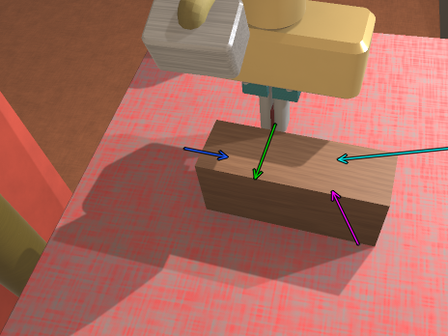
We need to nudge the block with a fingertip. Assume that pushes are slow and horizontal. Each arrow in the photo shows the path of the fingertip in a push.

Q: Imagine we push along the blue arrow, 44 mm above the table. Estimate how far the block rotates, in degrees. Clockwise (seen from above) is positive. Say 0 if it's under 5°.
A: 0

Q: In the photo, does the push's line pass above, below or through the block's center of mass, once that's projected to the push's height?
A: Through it

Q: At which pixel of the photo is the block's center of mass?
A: (295, 183)

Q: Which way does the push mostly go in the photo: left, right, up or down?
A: right

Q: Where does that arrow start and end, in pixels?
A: From (184, 148) to (226, 156)
